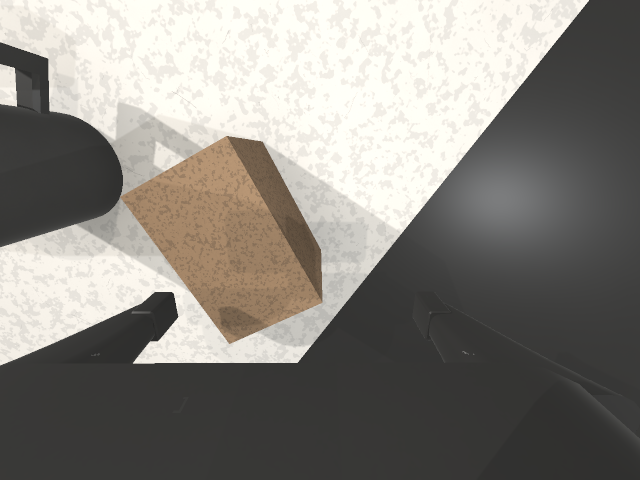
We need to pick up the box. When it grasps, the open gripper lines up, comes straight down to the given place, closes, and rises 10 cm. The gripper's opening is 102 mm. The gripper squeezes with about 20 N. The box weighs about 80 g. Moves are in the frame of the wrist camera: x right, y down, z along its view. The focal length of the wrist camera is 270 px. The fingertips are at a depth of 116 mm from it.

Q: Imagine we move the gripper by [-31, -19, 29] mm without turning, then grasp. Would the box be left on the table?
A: No.

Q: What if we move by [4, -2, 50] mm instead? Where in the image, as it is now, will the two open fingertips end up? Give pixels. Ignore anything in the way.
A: [226, 281] and [392, 281]

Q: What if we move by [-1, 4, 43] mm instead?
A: [213, 294] and [386, 294]
